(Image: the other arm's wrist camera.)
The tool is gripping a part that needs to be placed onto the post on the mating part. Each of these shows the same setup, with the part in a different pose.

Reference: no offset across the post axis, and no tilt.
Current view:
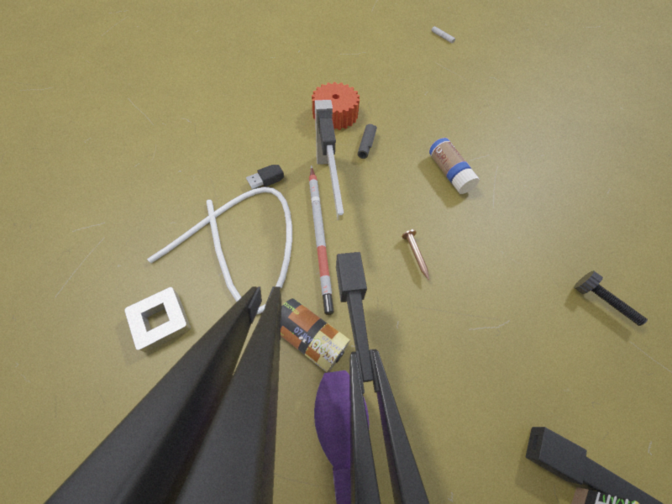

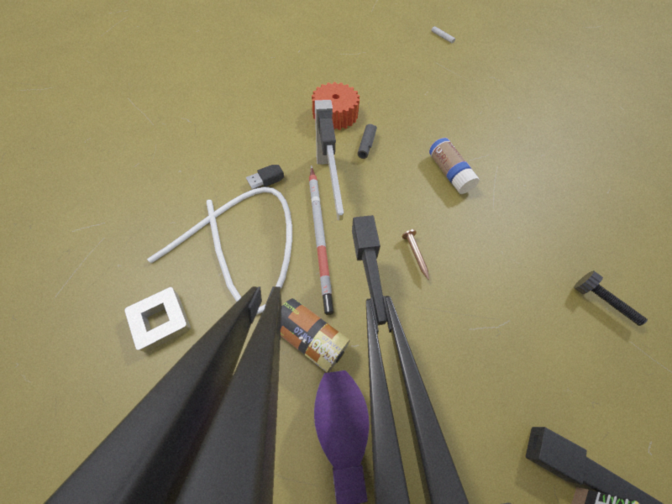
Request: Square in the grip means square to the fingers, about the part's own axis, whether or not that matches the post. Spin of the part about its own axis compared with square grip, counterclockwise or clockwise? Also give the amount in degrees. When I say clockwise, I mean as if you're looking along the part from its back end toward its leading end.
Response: Clockwise, 5 degrees
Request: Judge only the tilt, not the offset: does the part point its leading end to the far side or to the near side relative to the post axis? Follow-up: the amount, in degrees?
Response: Near side, 1 degree
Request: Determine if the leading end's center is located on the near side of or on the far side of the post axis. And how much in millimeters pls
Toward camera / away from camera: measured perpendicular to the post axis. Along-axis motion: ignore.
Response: Far side, 11.7 mm
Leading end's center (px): (362, 223)
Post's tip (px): (340, 217)

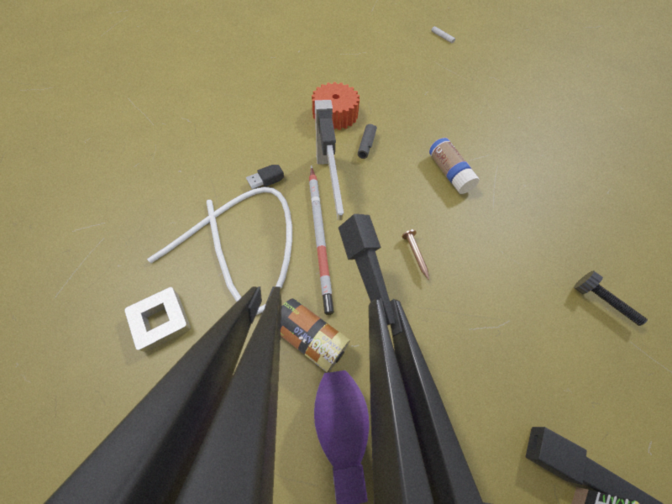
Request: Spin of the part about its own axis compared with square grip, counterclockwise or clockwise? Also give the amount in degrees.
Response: Clockwise, 9 degrees
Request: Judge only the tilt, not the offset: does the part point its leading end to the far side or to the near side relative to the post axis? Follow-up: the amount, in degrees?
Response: Near side, 10 degrees
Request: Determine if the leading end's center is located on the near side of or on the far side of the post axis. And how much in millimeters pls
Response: Far side, 1.6 mm
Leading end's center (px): (353, 221)
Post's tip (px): (340, 217)

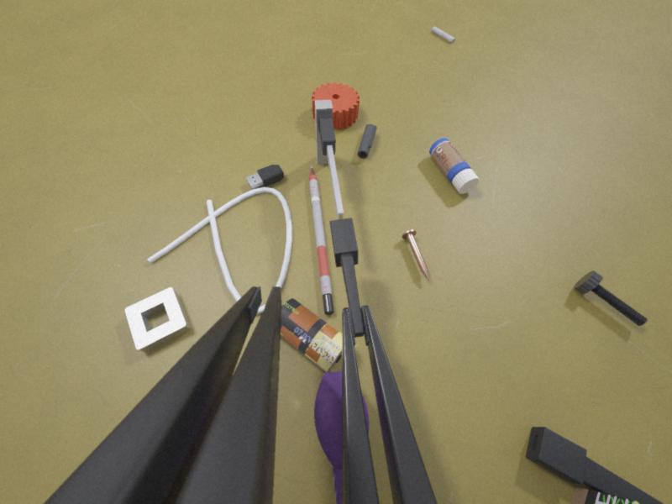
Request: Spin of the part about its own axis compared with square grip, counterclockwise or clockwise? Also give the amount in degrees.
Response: Counterclockwise, 5 degrees
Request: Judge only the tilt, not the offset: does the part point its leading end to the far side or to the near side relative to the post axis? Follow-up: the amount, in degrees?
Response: 0 degrees
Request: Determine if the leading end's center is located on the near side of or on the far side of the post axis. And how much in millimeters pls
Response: Near side, 1.9 mm
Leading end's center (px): (341, 227)
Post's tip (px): (340, 217)

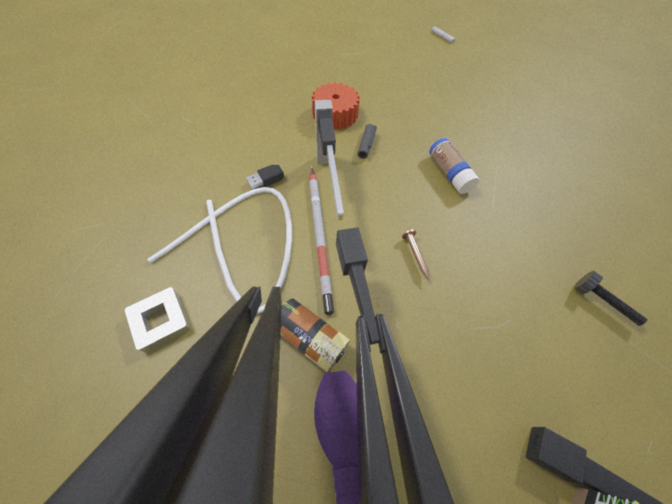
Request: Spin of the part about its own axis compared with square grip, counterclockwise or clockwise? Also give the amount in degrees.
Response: Counterclockwise, 2 degrees
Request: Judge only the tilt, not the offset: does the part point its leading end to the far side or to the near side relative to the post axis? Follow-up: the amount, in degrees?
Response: Near side, 2 degrees
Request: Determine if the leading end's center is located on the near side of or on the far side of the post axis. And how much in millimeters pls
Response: Far side, 4.1 mm
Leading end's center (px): (346, 236)
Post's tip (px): (340, 217)

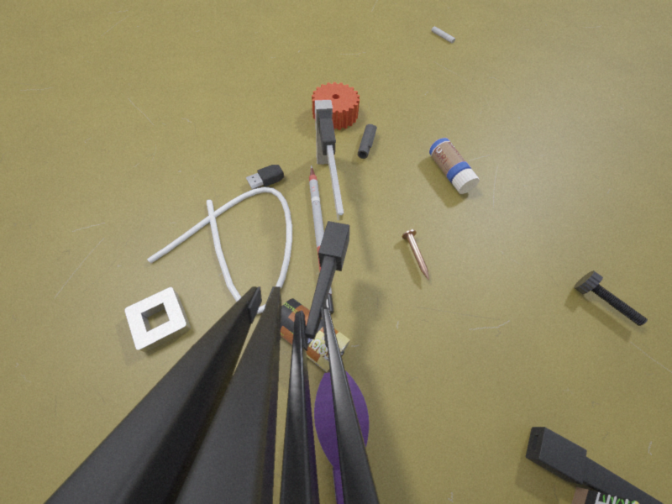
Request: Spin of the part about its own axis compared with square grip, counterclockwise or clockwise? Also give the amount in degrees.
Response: Clockwise, 4 degrees
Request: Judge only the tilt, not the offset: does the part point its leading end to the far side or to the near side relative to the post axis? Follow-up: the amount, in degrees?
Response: Far side, 3 degrees
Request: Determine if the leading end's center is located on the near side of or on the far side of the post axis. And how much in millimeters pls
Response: Near side, 0.9 mm
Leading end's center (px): (338, 230)
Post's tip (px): (340, 217)
